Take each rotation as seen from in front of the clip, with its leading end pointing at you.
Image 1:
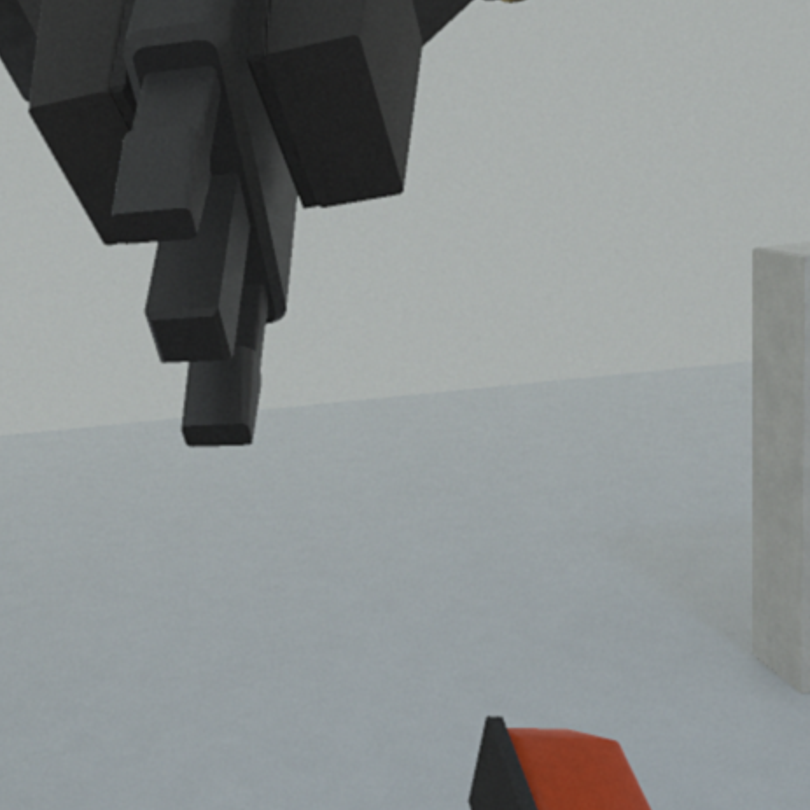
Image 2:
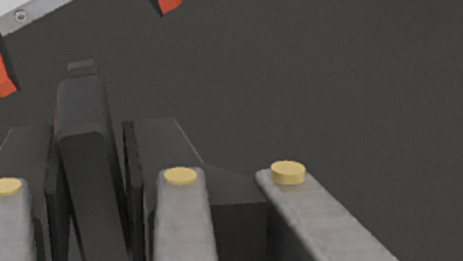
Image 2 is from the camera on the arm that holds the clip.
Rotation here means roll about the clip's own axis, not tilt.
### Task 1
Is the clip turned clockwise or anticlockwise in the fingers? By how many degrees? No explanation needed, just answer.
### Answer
Clockwise, 7°
